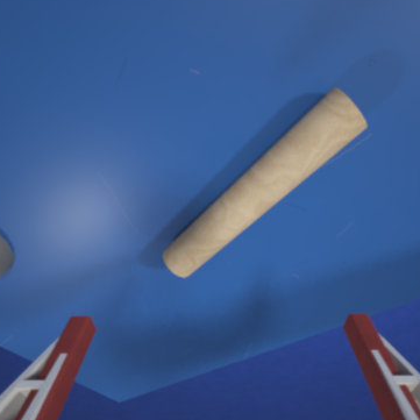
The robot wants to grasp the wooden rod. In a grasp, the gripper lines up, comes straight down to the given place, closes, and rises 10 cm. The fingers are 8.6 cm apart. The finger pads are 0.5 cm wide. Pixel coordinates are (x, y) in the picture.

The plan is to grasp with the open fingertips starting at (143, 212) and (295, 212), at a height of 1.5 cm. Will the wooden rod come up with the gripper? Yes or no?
No
